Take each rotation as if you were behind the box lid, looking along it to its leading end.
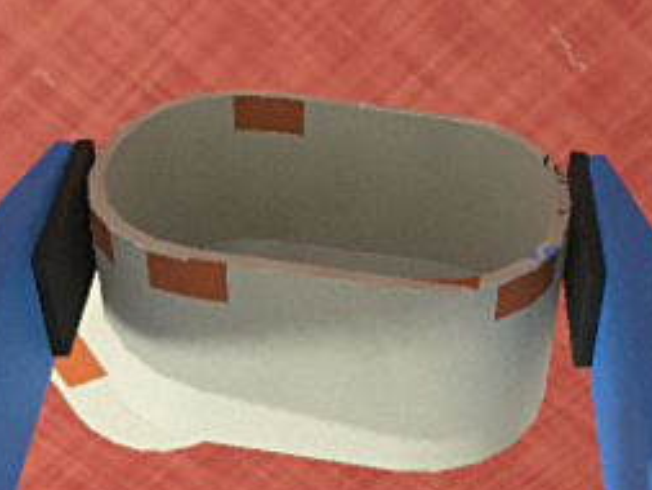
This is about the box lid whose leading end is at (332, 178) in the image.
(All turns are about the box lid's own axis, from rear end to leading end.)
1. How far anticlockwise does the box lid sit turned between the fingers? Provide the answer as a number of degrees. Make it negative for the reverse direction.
+9
